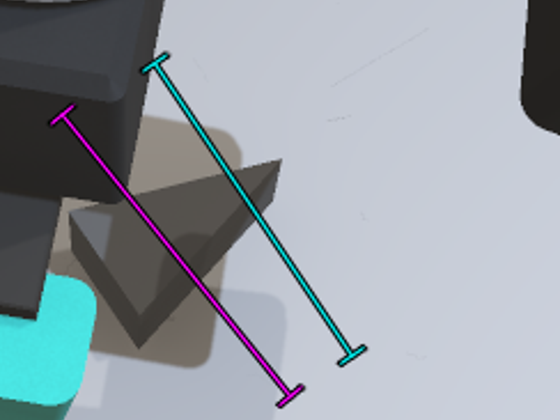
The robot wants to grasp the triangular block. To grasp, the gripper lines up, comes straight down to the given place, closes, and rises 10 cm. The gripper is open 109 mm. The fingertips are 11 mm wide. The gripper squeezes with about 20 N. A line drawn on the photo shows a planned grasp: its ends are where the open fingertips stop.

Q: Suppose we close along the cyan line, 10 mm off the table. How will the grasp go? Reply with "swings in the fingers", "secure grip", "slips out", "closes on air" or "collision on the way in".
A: secure grip
